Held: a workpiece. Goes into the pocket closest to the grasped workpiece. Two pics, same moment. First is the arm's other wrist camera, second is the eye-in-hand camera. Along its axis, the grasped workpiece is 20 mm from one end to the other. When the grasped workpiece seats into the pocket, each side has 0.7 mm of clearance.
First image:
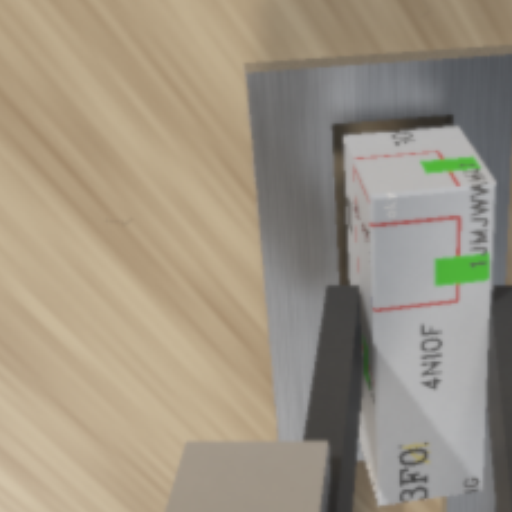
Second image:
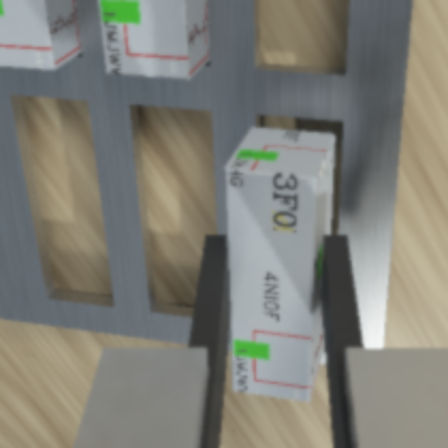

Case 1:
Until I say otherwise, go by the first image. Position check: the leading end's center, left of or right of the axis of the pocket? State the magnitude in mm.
right, 1 mm

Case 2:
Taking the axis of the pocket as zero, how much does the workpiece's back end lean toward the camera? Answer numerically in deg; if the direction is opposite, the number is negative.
0

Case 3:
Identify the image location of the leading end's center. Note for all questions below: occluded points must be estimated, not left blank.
[402, 286]

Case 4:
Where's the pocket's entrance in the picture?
[395, 278]

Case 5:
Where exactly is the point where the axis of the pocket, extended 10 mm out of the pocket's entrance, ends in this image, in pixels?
[409, 311]

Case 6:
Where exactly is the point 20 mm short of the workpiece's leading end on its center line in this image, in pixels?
[432, 358]

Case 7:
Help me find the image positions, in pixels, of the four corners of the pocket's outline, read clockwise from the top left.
[331, 124], [453, 114], [448, 406], [345, 419]

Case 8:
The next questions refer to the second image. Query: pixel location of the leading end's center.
[291, 242]

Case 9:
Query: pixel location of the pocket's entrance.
[297, 233]

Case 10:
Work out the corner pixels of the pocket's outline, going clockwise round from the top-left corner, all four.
[255, 114], [343, 121], [333, 336], [258, 326]

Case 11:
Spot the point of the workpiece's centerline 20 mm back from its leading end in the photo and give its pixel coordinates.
[270, 294]

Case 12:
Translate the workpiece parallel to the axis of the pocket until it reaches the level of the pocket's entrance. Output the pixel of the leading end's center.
[295, 234]

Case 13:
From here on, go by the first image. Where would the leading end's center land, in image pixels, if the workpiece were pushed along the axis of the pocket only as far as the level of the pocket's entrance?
[398, 275]
